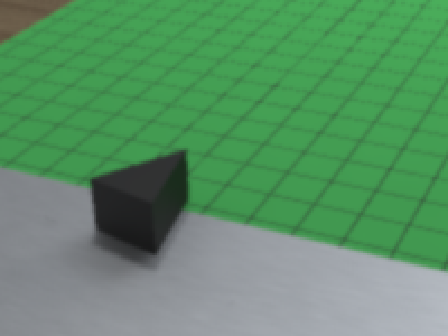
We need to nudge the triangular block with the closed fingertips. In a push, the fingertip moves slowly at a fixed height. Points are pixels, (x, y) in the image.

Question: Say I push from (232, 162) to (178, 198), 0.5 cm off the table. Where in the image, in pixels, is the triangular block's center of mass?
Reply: (145, 201)

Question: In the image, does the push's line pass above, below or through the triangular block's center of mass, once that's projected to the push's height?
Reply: Through it

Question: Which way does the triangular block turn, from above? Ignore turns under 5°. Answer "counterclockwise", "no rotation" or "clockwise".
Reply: no rotation
